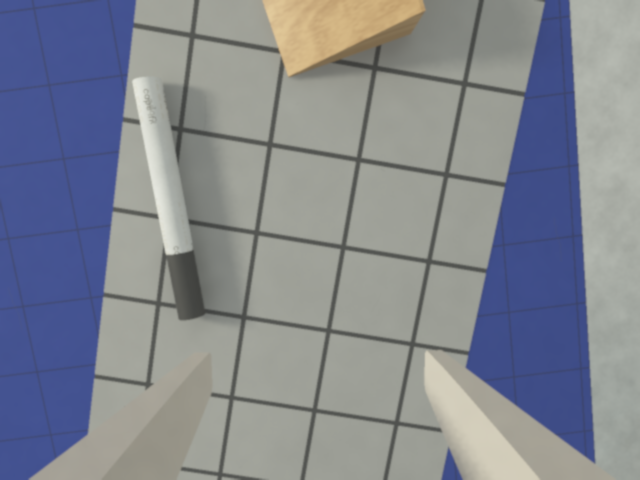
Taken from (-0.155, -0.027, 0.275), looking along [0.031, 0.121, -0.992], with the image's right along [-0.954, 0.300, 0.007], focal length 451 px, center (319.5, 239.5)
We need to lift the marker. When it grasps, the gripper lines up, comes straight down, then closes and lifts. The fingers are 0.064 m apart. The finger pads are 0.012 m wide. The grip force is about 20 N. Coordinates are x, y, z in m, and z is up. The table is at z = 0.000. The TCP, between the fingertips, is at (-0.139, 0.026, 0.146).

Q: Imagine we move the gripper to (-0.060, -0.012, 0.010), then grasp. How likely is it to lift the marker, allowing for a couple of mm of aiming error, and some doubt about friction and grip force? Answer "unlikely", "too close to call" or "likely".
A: too close to call

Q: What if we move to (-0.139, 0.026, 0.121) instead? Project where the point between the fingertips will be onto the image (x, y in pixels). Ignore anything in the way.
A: (318, 341)

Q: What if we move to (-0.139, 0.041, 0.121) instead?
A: (330, 379)

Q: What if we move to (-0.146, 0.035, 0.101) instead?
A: (340, 338)

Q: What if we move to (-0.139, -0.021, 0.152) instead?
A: (266, 220)

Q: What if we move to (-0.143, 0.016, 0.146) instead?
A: (321, 333)

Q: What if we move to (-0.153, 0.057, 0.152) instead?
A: (394, 458)

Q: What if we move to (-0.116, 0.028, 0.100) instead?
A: (264, 342)
